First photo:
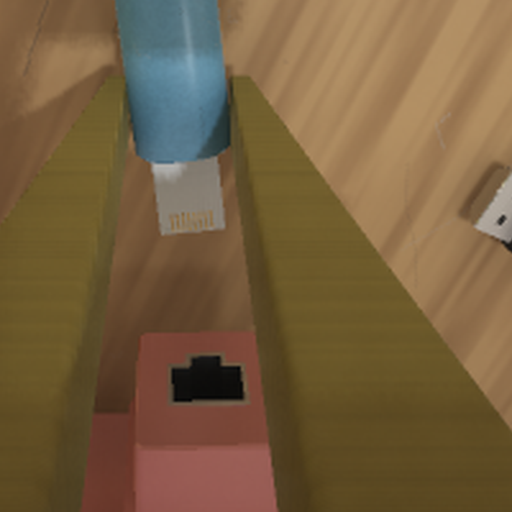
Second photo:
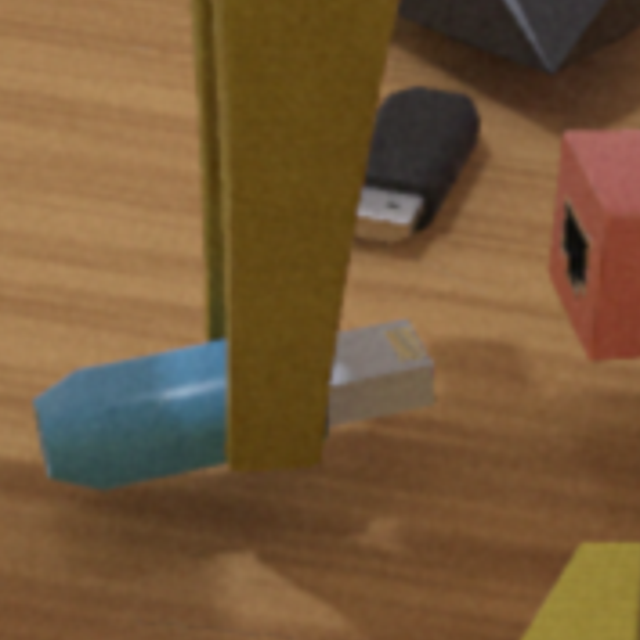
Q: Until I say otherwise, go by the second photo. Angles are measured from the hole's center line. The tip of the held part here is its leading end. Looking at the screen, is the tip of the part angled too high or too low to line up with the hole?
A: Too high

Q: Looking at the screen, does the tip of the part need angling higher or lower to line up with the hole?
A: Lower

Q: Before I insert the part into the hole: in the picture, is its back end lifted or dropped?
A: Dropped

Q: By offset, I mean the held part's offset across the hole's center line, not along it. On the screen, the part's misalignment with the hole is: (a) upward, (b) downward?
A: (b) downward

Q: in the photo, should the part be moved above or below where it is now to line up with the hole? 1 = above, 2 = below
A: 1

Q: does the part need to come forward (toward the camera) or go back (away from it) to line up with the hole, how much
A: forward, 7 mm

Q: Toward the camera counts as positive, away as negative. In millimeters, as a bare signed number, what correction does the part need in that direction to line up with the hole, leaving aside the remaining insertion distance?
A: 7

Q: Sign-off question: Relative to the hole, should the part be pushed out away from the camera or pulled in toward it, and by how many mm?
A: In toward the camera, 7 mm

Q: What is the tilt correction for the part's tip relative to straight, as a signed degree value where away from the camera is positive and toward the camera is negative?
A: -3°
